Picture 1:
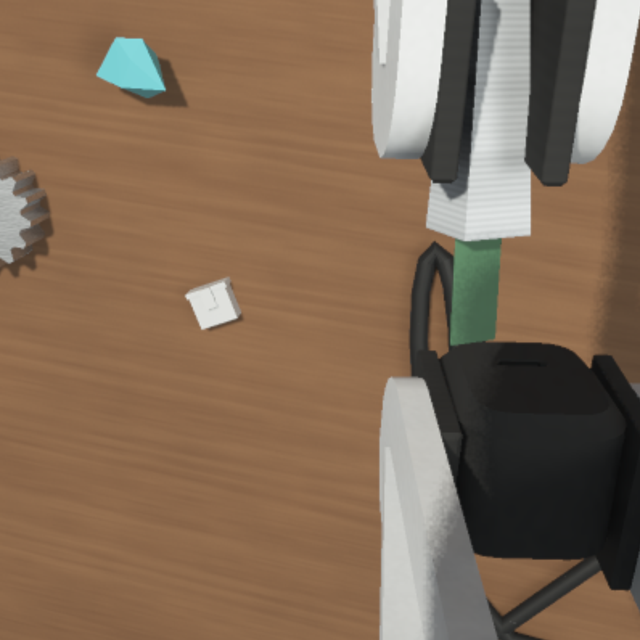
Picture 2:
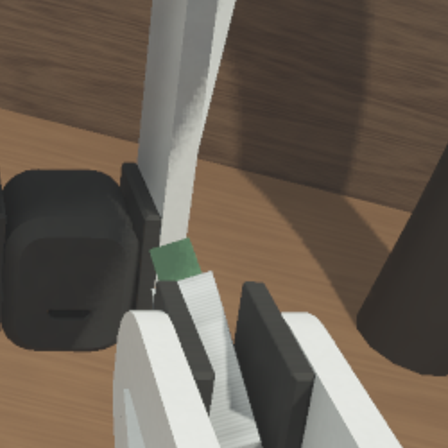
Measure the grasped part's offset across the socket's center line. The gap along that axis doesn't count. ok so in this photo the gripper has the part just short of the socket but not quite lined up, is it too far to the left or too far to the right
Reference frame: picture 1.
too far to the left
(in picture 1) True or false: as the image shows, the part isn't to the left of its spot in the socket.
False
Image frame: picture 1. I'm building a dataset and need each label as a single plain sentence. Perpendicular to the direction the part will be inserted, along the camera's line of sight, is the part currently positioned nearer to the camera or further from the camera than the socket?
It is positioned nearer to the camera.
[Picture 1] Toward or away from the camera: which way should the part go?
Away from the camera
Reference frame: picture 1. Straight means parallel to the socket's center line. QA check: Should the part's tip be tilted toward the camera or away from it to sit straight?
The tip should be tilted 6° away from the camera.
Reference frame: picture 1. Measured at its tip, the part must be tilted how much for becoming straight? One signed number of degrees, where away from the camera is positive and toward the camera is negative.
+6°
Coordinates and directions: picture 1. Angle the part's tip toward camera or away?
away
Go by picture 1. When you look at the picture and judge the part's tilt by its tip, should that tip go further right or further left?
The tip should go further left.
